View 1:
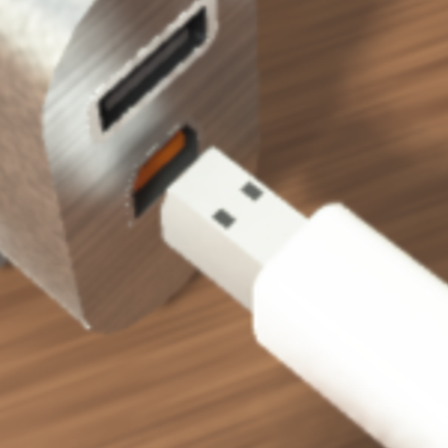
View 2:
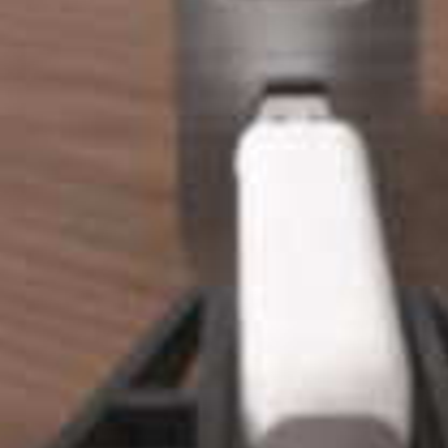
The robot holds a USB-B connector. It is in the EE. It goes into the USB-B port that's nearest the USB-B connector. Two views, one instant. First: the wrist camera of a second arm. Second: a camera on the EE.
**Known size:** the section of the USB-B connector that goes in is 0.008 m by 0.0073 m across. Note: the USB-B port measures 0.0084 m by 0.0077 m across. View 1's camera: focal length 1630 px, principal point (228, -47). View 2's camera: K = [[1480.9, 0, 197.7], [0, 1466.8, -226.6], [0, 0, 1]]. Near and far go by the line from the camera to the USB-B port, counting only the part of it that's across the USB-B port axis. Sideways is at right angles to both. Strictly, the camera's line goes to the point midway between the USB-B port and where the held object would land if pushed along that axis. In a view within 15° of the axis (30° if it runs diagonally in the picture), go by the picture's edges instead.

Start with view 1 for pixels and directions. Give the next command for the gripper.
It's lined up and straight, so push it straight in.
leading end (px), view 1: (190, 187)
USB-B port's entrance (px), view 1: (165, 167)
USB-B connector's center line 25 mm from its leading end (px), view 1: (415, 365)
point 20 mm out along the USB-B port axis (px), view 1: (338, 304)
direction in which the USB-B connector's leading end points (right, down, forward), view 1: [-0.74, -0.52, 0.43]
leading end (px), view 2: (295, 131)
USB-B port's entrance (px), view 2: (294, 118)
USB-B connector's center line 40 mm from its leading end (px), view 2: (320, 370)
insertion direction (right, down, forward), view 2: [0.02, -0.19, 0.98]
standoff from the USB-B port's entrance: 3.1 mm
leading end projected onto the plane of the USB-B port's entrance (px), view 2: (294, 117)
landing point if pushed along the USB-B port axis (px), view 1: (165, 167)
